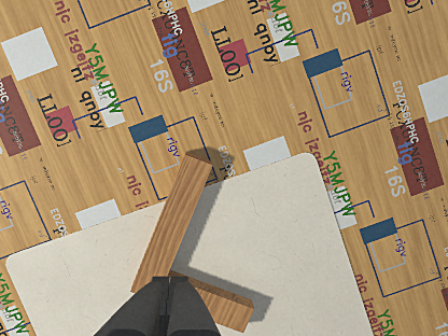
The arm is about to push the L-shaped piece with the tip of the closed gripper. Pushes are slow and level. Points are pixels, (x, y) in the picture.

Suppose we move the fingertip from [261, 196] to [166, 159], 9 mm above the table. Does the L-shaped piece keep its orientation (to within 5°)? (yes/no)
no
